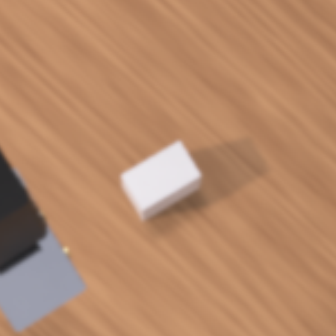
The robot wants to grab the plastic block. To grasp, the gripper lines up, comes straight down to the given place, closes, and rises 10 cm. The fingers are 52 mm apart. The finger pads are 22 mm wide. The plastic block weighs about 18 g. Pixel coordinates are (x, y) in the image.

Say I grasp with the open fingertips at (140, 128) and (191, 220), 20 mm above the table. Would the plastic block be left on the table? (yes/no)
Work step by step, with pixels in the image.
Way in: clear.
The fingers overlap it by 11 mm from their tips.
Width at the pads: 20 mm
Once gripped, the pads press on it head-on.
Weight: about 18 g
Center of mass: (161, 181), 3 mm horizontally from the middle of where it's gripped
The pads can hold that.
Answer: no
